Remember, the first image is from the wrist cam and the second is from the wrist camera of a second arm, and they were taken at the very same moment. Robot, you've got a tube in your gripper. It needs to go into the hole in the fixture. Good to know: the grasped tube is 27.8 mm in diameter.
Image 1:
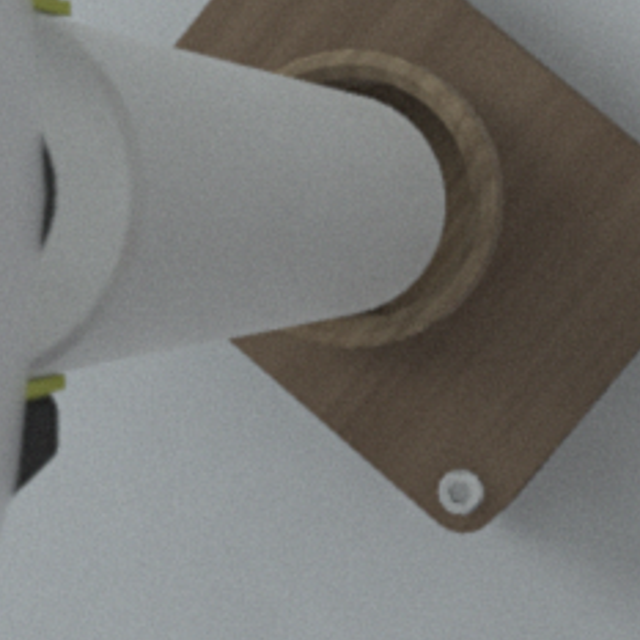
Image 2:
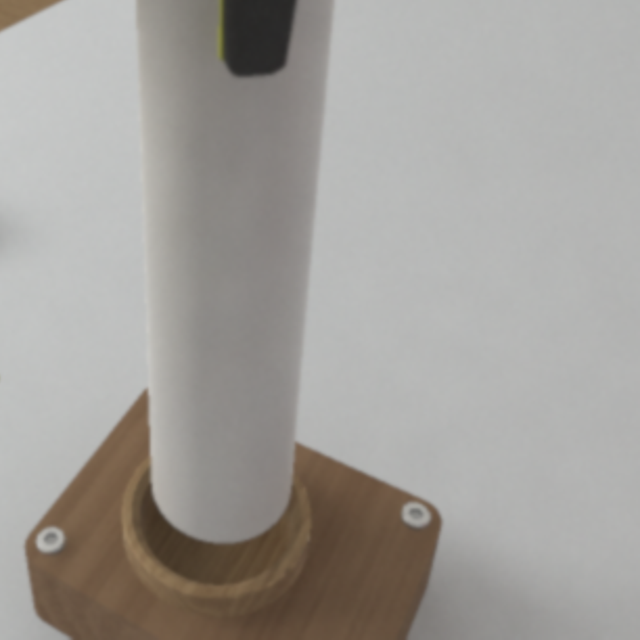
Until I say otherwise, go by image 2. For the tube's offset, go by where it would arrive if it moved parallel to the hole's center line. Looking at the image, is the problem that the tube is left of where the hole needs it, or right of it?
It's right of it.
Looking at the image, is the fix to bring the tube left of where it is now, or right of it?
The fix is to bring it left.
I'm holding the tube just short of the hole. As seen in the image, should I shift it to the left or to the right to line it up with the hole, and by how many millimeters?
To the left, 1 mm
